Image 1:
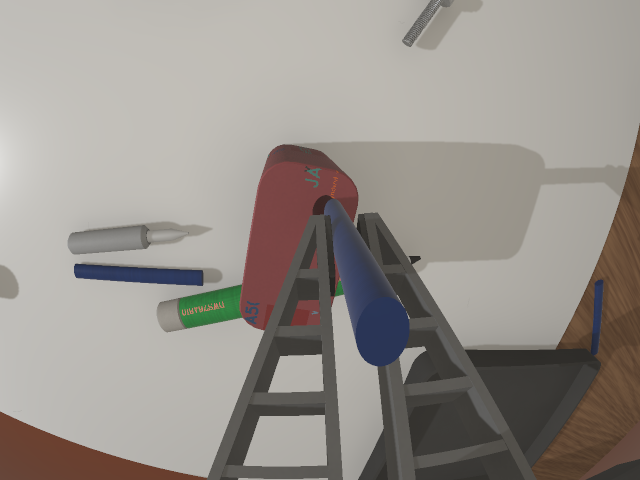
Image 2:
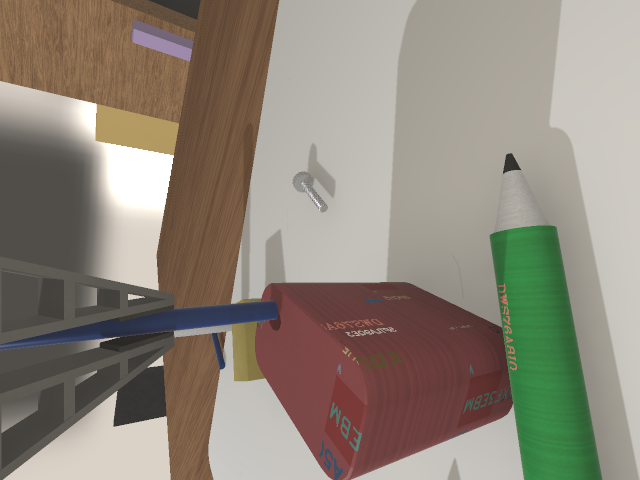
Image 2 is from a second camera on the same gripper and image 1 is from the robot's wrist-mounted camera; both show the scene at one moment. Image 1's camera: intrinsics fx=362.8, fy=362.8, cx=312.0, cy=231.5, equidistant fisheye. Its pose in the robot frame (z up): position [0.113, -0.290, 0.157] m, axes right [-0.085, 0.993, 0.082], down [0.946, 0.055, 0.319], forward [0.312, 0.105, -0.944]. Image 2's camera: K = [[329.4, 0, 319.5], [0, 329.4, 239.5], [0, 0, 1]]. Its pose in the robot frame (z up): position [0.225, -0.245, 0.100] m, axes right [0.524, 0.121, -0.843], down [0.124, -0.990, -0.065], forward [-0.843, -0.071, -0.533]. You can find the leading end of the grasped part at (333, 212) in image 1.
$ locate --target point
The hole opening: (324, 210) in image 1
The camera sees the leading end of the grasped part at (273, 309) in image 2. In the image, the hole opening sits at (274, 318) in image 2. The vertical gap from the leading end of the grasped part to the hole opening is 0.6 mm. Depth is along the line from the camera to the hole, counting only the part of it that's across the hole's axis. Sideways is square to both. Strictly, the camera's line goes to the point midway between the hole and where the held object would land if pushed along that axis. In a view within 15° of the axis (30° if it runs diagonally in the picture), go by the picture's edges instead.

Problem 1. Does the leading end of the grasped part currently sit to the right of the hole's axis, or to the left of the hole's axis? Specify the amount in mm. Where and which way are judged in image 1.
2.2 mm right
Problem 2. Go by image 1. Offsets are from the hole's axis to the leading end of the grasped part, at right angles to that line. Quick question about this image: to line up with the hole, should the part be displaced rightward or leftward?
It should be displaced leftward.
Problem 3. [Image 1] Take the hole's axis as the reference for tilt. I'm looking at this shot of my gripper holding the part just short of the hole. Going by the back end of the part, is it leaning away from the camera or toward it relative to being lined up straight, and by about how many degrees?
Toward the camera, 7°
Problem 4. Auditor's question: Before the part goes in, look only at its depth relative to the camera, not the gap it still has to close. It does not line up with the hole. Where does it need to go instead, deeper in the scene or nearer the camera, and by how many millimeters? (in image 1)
Nearer the camera, 1.6 mm
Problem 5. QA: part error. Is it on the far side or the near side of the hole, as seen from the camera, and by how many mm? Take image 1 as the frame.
Far side, 1.6 mm
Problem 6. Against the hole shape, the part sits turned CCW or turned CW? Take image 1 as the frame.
CCW
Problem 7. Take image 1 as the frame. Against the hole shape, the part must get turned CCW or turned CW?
CW
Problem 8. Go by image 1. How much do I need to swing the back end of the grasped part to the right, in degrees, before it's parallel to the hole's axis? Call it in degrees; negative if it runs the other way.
+1
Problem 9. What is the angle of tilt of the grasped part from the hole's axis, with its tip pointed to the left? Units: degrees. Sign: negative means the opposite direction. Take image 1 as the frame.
-1
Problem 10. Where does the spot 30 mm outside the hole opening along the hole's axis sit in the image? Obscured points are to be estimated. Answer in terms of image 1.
(340, 249)
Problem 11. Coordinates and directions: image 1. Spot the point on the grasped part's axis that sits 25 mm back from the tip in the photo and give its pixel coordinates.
(341, 232)
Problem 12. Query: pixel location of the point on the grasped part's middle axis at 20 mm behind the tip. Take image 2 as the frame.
(201, 316)
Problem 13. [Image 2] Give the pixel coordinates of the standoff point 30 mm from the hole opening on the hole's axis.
(162, 325)
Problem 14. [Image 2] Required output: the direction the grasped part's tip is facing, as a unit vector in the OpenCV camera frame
[0.90, 0.00, 0.44]
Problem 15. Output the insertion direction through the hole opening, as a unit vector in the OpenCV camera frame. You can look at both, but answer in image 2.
[0.84, 0.06, 0.53]
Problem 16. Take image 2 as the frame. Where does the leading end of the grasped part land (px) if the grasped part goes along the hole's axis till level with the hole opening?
(275, 309)
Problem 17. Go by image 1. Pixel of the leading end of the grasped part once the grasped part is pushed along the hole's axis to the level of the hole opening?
(333, 212)
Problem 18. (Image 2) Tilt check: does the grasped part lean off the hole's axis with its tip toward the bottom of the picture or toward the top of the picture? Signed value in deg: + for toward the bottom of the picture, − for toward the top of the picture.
-2
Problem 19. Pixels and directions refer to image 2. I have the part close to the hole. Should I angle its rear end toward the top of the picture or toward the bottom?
Top
